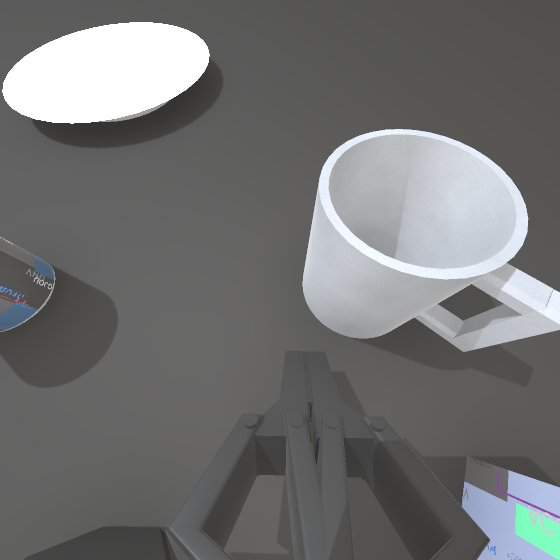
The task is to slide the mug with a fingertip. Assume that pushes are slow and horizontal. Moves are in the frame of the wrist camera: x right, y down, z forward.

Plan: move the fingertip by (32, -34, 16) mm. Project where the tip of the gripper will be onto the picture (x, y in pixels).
(357, 298)

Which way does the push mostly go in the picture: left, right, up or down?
up

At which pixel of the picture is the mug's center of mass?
(383, 264)

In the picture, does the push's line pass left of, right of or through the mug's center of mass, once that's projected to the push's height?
Through it

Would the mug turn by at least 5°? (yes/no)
no
